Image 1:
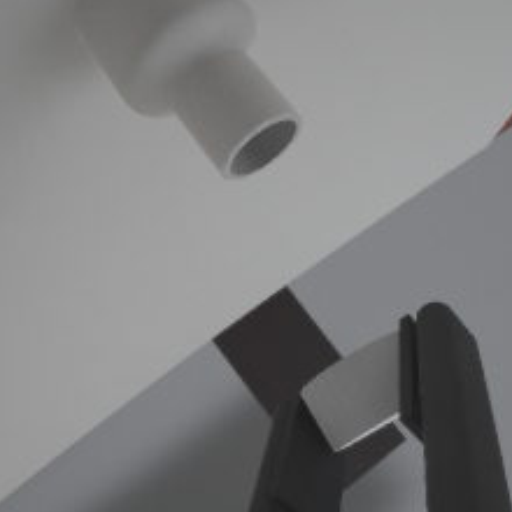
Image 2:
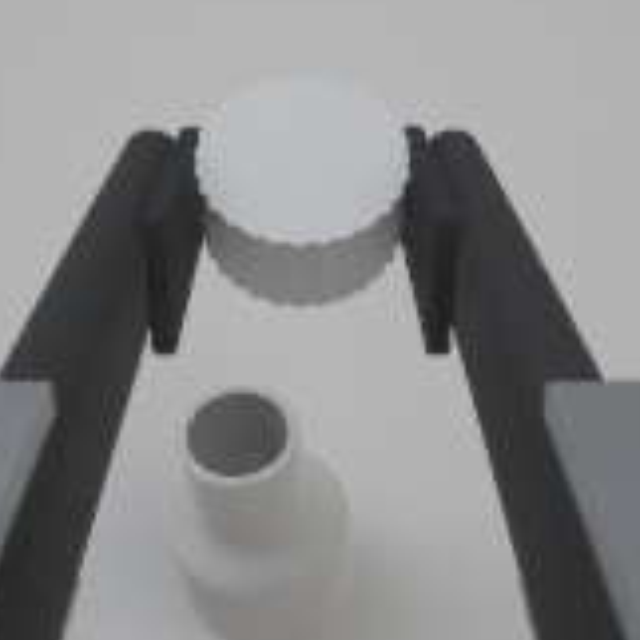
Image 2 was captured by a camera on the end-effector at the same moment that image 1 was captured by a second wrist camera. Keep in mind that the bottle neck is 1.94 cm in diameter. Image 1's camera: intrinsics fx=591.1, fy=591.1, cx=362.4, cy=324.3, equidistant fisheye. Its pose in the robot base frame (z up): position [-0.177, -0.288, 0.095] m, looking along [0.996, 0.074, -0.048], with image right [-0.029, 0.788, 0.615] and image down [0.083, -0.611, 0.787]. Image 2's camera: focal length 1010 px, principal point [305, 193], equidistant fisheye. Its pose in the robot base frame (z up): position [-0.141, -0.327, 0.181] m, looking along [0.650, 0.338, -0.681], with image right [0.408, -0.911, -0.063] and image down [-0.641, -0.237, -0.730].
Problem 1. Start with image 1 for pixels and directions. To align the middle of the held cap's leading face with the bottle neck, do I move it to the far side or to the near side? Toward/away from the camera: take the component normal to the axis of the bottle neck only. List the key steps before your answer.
Image 1: leading end at [355, 362], bottle neck at [263, 148]
Image 2: leading end at [302, 221], bottle neck at [237, 433]
Let g be the gap along the axis, d the offset away from image 1's camera, and s the offset to the right in image 1
s ≈ -11.5 mm
In image 1 it looks 42.3 mm out along the axis: 0.93 g + 0.38 d + 0.02 s = 42.3
In image 2 it looks 13.0 mm across the axis (right is positive): 0.53 d - 0.85 s = 13.0
Solving: g = 43.2 mm, d = 6.1 mm
So: near side
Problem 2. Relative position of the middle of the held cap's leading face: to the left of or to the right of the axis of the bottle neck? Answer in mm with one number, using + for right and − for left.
-11.5
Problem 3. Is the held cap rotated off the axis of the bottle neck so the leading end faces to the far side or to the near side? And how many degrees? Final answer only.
far side, 8°
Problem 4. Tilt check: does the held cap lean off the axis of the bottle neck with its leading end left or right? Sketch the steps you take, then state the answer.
Leading end at [355, 362]
10 mm back along its center line: [382, 406]
If it were straight, that would be at [387, 402]
The difference has a component of 6.1 px left
At about 5.18 px/mm, that's 6.1 / 5.18 = 1.2 mm
Its tail end leans asin(1.2 / 10) = 7° that way, so its leading end points right
So: right
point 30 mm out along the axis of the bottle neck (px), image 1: [358, 267]
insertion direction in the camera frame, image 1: [-0.61, -0.79, 0.05]
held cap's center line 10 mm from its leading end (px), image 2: [302, 171]
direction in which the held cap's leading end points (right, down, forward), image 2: [0.00, 0.60, 0.80]
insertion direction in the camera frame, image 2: [0.06, 0.73, 0.68]
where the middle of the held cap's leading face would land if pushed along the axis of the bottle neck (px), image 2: [320, 420]
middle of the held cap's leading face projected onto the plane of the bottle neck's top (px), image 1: [225, 193]
